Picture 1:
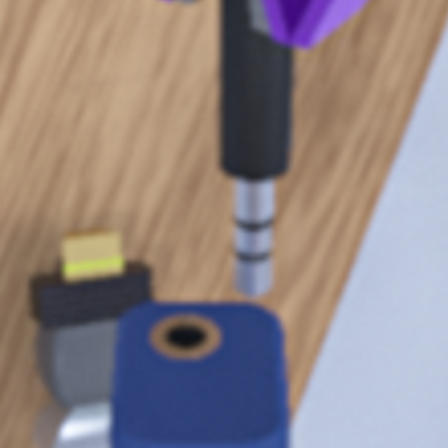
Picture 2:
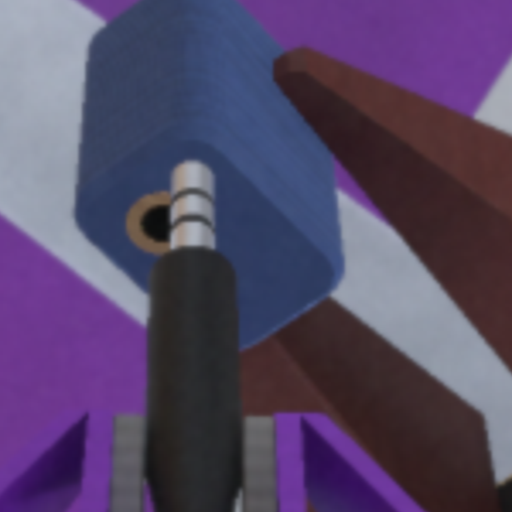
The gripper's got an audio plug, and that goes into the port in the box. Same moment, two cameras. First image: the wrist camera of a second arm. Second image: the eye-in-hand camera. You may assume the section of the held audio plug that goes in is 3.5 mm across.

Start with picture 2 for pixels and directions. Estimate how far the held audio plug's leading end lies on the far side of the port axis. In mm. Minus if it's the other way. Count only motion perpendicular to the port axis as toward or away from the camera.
-6.9

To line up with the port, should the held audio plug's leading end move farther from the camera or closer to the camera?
Farther

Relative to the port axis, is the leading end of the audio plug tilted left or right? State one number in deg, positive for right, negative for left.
0

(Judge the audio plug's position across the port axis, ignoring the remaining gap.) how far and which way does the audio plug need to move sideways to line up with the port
2.3 mm left
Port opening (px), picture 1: [185, 336]
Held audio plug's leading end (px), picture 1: [251, 289]
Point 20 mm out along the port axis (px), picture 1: [184, 153]
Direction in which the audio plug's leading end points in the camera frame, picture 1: [0.00, 0.88, 0.47]
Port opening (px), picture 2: [164, 223]
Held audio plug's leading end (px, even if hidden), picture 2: [192, 175]
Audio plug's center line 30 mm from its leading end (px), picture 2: [193, 423]
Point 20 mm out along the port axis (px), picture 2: [161, 378]
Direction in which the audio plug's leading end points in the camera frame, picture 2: [0.00, -0.46, 0.89]
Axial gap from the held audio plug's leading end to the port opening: 2.8 mm
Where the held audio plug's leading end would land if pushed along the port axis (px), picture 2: [191, 156]
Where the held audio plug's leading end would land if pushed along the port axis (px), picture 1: [251, 313]

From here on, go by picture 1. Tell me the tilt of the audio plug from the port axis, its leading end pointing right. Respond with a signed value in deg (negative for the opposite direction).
0

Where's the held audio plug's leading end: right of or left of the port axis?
Right

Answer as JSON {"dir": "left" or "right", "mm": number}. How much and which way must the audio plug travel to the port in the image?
{"dir": "left", "mm": 6.2}

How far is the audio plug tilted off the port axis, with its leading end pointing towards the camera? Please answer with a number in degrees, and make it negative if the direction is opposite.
0
